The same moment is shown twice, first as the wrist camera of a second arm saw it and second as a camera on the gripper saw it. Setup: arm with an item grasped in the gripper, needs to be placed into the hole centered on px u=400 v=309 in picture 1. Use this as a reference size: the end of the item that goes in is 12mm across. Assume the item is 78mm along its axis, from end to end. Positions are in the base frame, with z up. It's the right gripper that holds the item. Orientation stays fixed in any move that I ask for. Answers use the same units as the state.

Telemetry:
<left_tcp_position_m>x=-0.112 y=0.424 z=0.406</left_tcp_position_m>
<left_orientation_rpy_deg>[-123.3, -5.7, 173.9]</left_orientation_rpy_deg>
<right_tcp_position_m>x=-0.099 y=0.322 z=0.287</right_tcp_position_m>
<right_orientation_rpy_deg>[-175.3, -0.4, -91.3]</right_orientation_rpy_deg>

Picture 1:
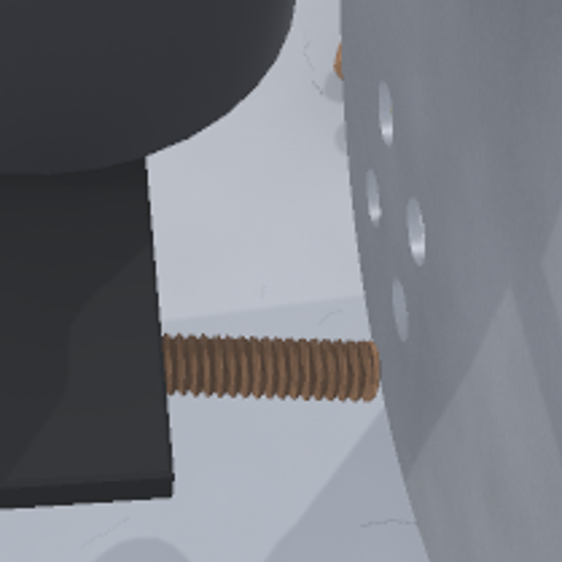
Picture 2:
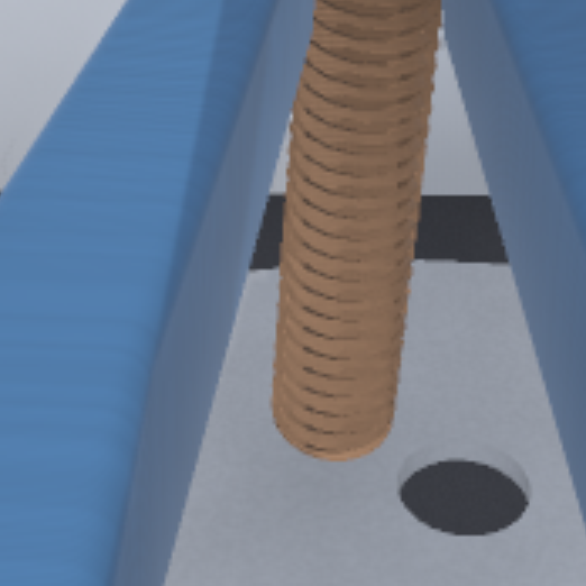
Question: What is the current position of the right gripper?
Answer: x=-0.099 y=0.322 z=0.287
